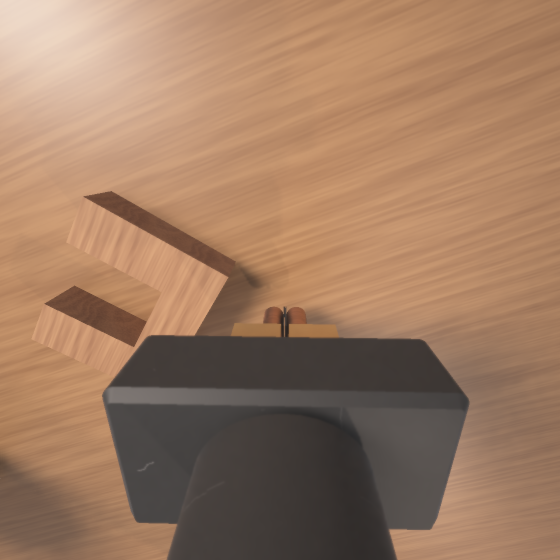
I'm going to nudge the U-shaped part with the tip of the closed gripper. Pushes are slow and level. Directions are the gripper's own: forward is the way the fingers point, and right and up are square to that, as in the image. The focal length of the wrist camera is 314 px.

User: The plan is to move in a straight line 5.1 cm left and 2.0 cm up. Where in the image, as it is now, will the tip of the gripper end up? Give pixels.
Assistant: [182, 280]

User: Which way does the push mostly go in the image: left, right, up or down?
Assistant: left

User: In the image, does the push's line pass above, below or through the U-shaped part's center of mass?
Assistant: Above it

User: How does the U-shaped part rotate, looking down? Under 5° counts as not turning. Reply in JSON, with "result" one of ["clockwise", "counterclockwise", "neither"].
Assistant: {"result": "counterclockwise"}

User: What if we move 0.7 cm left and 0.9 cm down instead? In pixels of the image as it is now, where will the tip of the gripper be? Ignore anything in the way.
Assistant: [271, 333]

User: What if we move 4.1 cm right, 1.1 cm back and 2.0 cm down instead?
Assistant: [365, 364]
